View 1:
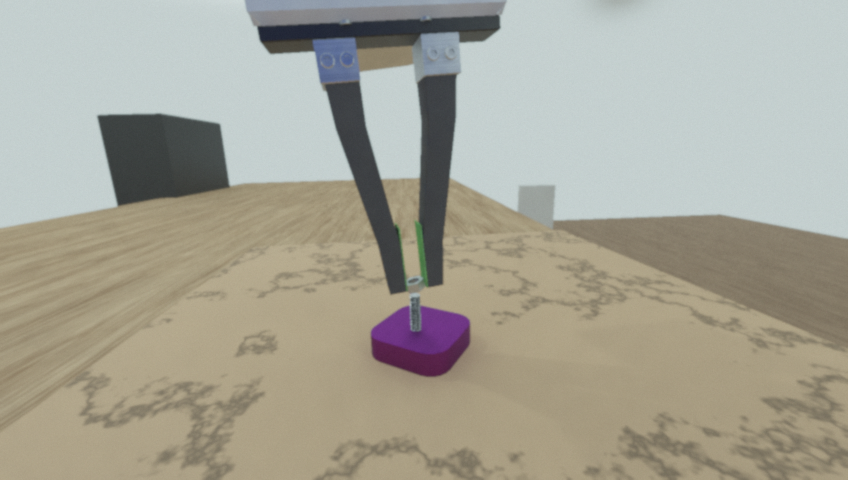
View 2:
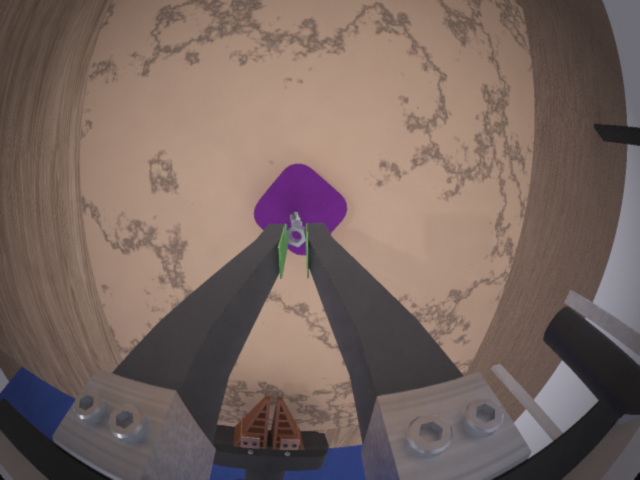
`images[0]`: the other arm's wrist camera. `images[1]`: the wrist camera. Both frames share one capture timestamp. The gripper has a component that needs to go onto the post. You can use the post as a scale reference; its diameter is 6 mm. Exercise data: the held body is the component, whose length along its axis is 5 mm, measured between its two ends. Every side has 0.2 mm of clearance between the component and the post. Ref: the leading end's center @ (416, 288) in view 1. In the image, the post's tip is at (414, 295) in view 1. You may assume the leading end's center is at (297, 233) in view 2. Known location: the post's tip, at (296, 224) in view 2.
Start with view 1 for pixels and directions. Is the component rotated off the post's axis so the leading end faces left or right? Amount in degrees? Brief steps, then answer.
Leading end at (416, 288)
10 mm back along its center line: (410, 272)
If it were straight, that would be at (415, 271)
The difference has a component of 4.6 px left
At about 1.87 px/mm, that's 4.6 / 1.87 = 2.5 mm
Its rear end leans asin(2.5 / 10) = 14° that way, so its leading end points right
So: right, 14 deg

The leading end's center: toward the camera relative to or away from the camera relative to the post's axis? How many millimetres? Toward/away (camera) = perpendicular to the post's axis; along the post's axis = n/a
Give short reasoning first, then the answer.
View 1: leading end at (416, 288), post at (414, 295)
View 2: leading end at (297, 233), post at (296, 224)
Let g be the gap along the axis, d the offset away from view 1's camera, and s the offset to the right in view 1
s ≈ 0.8 mm
In view 1 it looks 3.2 mm out along the axis: 0.92 g + 0.39 d = 3.2
In view 2 it looks 4.7 mm out along the axis: 0.25 g - 0.91 d + 0.33 s = 4.7
Solving: g = 5.0 mm, d = -3.5 mm
So: toward, 3.5 mm
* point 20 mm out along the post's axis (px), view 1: (413, 260)
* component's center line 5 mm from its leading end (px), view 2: (295, 236)
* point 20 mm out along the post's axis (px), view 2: (298, 235)
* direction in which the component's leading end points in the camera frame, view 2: [0.12, -0.31, 0.94]
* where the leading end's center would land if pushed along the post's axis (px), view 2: (297, 231)
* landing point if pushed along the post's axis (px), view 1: (416, 297)
